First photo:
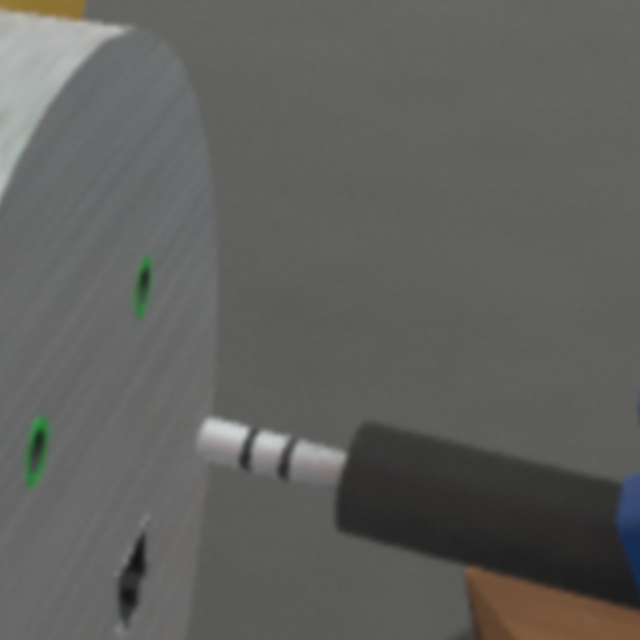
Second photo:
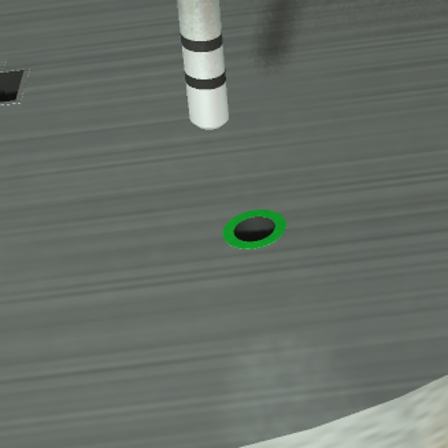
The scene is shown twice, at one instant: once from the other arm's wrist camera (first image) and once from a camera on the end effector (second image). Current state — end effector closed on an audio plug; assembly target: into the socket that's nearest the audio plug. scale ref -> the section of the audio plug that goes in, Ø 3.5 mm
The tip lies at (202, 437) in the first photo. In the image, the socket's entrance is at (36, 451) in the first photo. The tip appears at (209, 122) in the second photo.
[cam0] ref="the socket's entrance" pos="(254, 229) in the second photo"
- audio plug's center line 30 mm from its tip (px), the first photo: (538, 523)
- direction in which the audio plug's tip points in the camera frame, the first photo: [-0.92, -0.25, 0.30]
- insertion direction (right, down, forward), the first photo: [-0.97, -0.17, 0.18]
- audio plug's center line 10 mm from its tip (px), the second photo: (199, 16)
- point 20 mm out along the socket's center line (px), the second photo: (207, 45)
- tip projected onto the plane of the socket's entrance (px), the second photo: (244, 252)
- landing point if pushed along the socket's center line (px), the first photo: (40, 410)
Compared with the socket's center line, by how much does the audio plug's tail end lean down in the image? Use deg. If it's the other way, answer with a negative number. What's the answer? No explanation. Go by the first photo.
4.7
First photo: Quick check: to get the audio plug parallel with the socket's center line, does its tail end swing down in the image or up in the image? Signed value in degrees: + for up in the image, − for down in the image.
4.7
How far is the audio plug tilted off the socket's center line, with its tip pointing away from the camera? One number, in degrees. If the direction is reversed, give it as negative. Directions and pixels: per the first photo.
7.1
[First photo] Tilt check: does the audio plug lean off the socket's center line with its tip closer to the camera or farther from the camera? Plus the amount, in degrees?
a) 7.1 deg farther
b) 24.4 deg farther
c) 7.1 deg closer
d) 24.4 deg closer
a
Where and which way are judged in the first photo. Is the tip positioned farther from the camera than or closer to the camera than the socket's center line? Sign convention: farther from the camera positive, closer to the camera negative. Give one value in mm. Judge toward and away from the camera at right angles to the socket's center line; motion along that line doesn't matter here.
-1.1
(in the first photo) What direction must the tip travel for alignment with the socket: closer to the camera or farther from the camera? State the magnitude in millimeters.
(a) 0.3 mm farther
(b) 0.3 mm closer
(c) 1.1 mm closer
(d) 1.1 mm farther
d
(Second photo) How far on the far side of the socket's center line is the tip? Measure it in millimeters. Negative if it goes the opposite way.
-3.4
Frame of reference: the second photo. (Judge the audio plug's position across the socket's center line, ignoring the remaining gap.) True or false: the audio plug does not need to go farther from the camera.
False
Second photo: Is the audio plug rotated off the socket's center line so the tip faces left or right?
left
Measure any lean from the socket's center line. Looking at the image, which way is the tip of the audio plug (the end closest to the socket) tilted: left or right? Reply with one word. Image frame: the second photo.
left
